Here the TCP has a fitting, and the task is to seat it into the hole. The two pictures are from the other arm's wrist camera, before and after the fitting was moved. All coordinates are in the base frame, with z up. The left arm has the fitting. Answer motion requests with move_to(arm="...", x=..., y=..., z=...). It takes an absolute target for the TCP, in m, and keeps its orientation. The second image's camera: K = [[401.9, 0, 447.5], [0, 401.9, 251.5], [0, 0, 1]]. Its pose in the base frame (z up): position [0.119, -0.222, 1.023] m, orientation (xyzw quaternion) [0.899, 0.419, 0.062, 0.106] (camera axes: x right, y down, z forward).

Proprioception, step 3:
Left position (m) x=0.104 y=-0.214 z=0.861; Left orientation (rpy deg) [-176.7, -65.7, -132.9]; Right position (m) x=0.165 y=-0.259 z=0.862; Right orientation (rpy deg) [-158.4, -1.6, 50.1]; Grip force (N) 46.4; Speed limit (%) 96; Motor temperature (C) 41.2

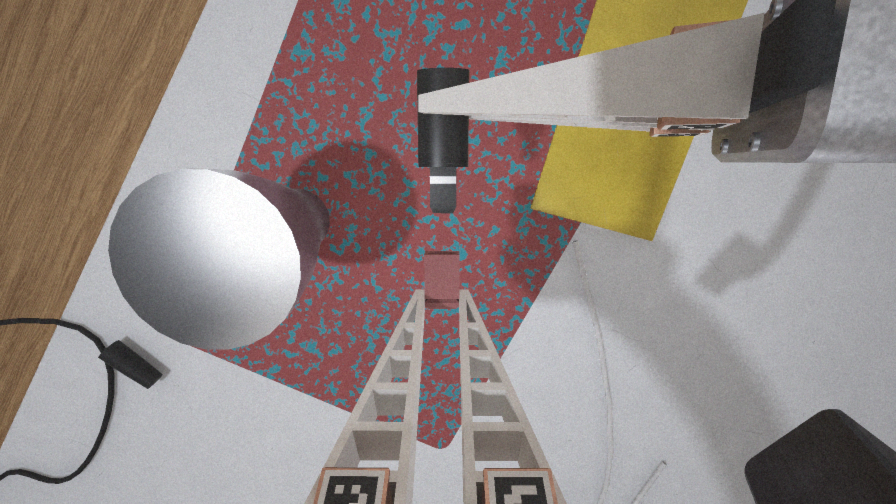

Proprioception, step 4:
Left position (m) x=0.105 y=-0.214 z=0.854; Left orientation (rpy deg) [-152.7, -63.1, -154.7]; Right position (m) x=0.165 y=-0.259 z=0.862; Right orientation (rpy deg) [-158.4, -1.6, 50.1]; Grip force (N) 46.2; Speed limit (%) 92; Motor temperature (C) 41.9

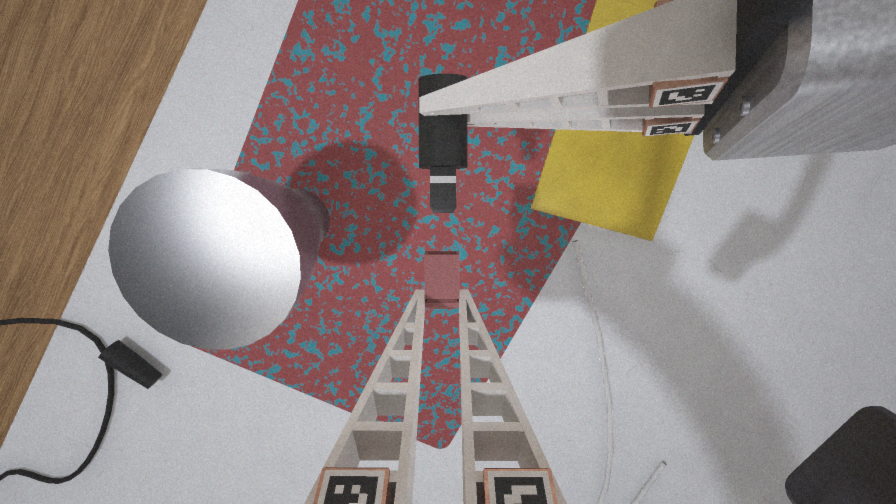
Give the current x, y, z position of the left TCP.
x=0.105 y=-0.214 z=0.854
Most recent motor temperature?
41.9 C
